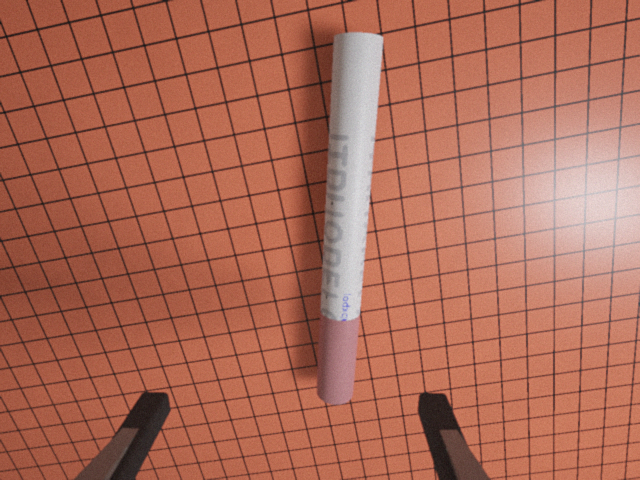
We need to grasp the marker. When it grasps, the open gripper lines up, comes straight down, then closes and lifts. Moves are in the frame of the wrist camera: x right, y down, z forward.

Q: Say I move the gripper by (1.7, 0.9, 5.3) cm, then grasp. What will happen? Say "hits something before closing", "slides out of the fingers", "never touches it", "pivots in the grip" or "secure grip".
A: secure grip
